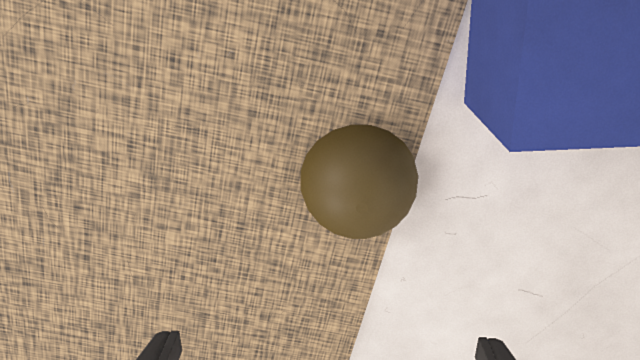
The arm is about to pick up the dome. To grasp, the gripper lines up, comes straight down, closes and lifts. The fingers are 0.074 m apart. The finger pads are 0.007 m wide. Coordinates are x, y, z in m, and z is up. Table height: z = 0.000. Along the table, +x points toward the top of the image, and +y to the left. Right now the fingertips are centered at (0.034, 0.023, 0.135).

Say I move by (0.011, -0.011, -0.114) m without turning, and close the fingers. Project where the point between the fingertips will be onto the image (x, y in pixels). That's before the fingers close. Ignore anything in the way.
(355, 143)

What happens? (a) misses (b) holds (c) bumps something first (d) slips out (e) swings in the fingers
a

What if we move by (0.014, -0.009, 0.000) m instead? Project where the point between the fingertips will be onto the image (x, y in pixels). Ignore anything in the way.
(367, 299)

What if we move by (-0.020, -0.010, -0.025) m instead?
(359, 332)
